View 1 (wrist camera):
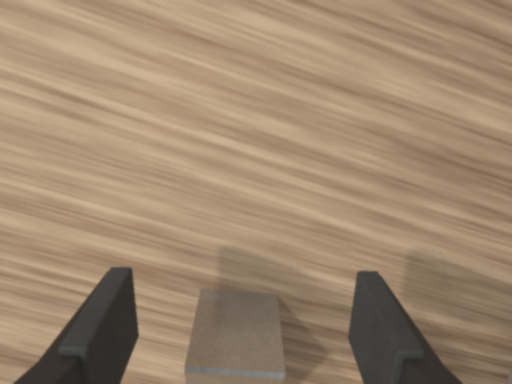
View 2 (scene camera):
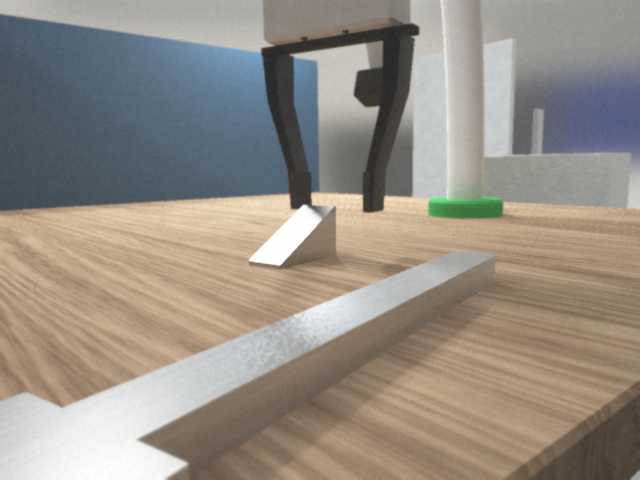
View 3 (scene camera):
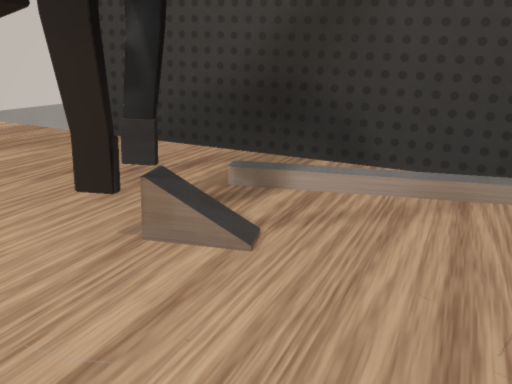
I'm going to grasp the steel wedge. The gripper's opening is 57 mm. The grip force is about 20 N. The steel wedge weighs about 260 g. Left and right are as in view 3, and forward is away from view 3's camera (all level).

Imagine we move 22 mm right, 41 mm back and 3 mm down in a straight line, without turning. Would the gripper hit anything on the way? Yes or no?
Yes
